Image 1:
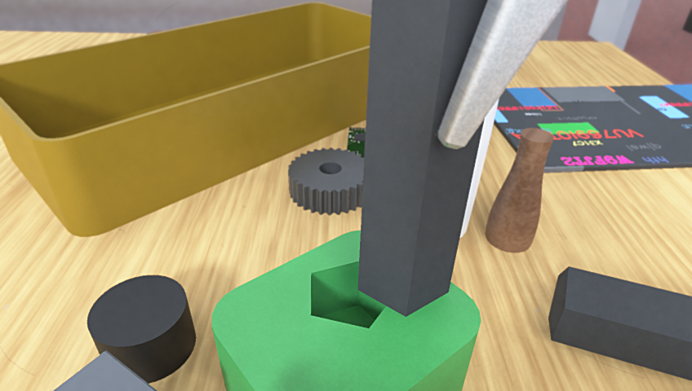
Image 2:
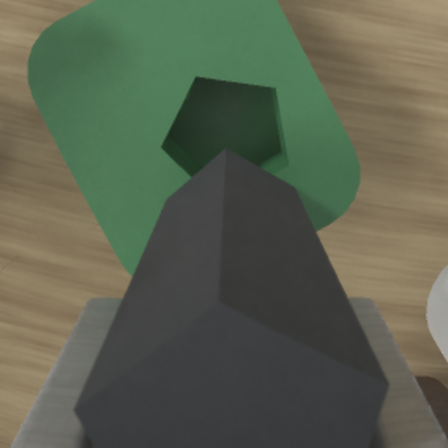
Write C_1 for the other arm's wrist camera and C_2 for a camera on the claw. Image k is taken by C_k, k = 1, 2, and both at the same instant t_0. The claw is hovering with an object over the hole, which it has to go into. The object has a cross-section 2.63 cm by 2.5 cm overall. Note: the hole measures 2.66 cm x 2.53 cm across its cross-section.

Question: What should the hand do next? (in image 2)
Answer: Twist the object 22° anticlockwise, as seen from its tail end. Move the object 0.0010 m to the left and 0.0159 m toward the top of the picture. Then slide it straight in.

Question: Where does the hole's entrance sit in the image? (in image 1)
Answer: [349, 292]

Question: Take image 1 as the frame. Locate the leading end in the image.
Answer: [401, 280]

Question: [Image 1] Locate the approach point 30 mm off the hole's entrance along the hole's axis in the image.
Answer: [352, 209]

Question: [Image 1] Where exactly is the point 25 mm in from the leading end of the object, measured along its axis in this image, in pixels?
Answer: [410, 213]

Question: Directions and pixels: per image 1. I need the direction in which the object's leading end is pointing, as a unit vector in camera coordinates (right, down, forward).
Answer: [-0.02, 0.82, 0.57]

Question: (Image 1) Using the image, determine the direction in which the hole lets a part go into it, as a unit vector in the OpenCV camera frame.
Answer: [-0.02, 0.82, 0.57]

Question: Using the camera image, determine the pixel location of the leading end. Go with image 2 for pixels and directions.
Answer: [232, 213]

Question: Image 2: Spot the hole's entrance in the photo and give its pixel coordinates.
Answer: [227, 136]

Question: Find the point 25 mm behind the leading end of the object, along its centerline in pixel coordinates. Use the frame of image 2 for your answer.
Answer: [233, 247]

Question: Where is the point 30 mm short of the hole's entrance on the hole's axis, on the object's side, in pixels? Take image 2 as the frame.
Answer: [227, 159]

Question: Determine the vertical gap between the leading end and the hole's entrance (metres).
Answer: 0.0009

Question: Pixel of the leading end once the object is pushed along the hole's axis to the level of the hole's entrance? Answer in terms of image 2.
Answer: [232, 212]

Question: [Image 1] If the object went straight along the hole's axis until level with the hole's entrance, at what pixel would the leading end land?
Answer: [401, 282]
